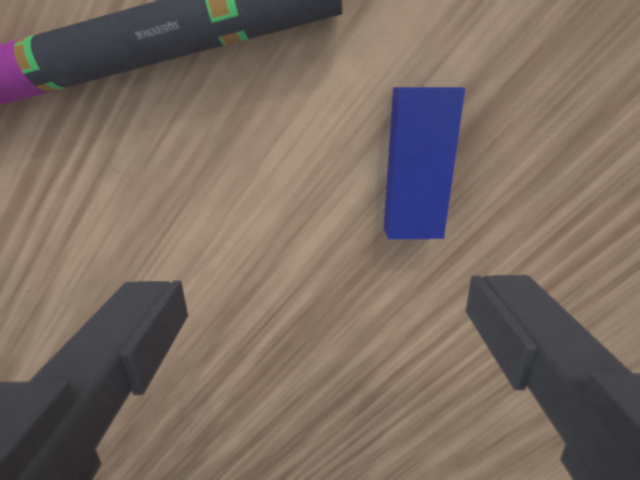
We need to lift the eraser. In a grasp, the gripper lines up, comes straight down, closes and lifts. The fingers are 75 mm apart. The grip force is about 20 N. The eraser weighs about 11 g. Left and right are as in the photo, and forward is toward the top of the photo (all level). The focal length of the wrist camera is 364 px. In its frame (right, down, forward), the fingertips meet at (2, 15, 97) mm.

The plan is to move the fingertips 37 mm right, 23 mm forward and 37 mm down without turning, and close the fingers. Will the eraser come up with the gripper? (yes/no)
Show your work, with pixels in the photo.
Open fingertips: (324, 178) and (550, 174)
Their height above the table: 19 mm
Way in: clear.
Between the pads: nothing. They close 8 mm short of it.
Answer: no
